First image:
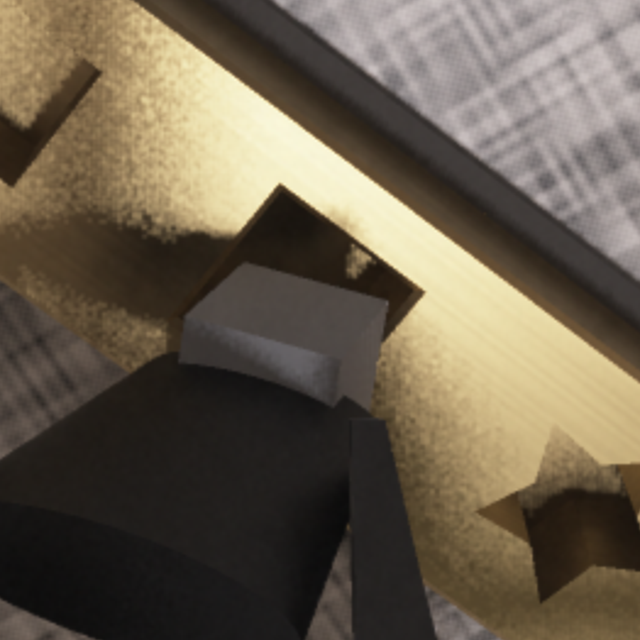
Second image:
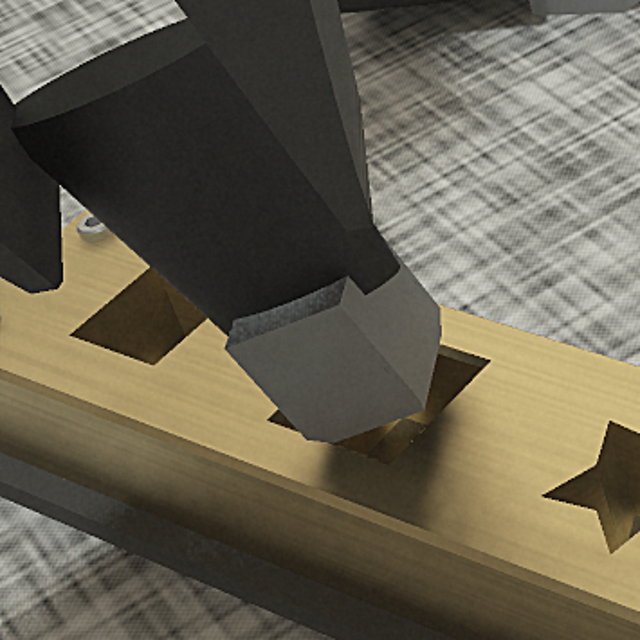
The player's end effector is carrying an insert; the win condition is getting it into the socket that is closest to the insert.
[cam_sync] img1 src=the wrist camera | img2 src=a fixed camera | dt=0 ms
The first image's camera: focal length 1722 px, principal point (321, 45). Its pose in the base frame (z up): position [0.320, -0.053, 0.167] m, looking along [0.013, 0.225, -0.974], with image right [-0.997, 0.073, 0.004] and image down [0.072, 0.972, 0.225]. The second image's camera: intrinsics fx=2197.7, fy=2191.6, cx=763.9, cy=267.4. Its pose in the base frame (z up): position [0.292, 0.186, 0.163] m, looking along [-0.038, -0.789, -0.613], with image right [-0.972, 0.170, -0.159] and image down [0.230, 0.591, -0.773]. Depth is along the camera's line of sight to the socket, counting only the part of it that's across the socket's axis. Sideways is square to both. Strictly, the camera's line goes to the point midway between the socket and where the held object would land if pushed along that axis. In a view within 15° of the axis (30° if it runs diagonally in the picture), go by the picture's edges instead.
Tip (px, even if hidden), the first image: (312, 341)
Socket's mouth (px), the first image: (296, 306)
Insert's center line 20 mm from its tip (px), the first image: (234, 431)
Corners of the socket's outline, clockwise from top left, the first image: (281, 193), (415, 293), (310, 416), (177, 320)
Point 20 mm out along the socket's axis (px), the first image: (293, 399)
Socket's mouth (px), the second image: (379, 390)
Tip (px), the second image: (387, 388)
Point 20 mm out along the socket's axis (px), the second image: (325, 241)
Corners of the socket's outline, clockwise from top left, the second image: (276, 417), (371, 327), (481, 363), (387, 458)
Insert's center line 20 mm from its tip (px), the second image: (274, 255)
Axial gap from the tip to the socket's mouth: 2.1 mm
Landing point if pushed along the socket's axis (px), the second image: (392, 403)
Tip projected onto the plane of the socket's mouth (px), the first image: (312, 332)

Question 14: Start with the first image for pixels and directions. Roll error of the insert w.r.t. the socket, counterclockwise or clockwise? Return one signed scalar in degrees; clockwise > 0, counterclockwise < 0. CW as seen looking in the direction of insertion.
-29

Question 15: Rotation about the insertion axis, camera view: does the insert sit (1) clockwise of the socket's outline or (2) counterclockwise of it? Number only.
2

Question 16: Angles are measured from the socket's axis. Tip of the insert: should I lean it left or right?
Left.

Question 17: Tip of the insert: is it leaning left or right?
Right.

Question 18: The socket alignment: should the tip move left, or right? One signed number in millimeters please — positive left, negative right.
1.6

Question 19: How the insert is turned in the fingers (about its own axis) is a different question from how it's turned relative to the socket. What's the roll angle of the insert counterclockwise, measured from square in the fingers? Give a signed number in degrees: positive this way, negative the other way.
-10

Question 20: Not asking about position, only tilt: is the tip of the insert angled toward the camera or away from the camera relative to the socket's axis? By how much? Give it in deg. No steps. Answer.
1° away

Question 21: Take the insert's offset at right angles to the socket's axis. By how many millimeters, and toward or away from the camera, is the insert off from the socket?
2.5 mm away from the camera.

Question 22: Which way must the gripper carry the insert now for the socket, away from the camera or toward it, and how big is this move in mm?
Toward the camera, 2.5 mm.
